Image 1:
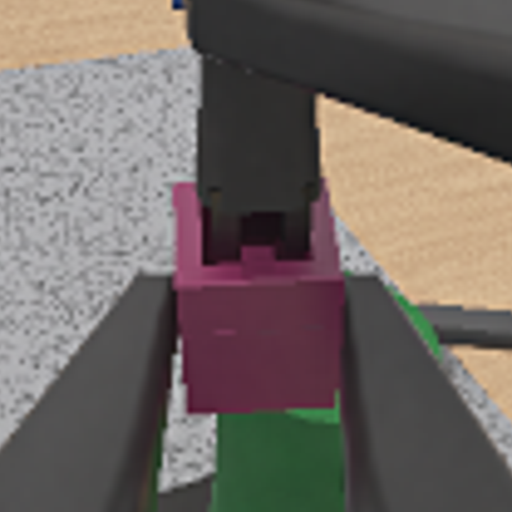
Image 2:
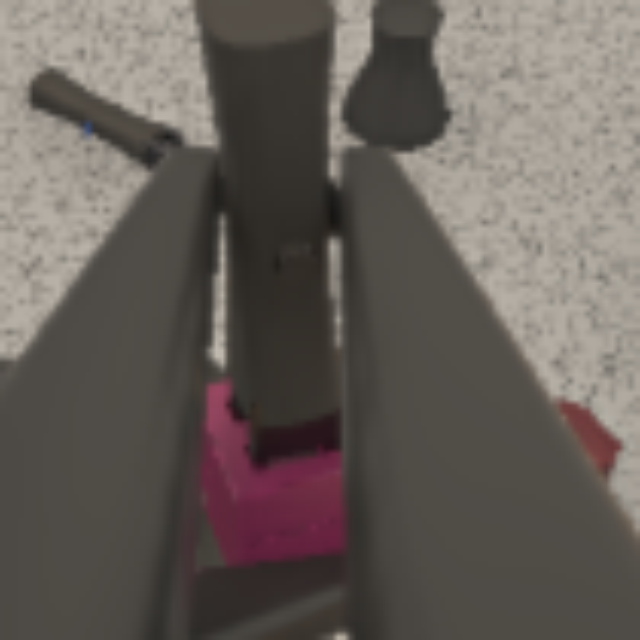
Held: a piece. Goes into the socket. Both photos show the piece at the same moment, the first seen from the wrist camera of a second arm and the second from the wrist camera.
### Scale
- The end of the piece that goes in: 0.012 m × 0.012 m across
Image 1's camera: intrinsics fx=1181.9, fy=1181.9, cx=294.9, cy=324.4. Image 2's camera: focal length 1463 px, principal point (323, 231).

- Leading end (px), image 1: (258, 225)
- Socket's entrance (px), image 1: (255, 227)
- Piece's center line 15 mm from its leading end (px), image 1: (257, 127)
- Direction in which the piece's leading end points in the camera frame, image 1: [-0.02, 0.71, 0.70]
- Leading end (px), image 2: (287, 421)
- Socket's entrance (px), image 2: (290, 421)
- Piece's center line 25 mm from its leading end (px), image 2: (278, 271)
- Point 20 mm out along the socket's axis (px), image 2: (283, 303)
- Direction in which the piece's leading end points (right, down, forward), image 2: [0.03, 0.78, 0.62]
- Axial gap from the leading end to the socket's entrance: 0.6 mm
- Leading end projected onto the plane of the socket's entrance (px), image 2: (287, 424)
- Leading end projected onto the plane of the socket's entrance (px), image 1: (258, 229)

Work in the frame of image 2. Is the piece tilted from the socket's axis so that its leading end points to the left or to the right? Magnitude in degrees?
Right, 0.1°

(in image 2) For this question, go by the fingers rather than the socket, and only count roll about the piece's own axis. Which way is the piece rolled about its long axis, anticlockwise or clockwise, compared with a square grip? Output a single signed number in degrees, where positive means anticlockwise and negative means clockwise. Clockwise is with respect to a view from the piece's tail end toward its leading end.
19.1

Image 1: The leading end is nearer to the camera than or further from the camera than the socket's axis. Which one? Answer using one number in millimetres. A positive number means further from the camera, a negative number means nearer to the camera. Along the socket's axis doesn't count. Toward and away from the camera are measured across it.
-0.4
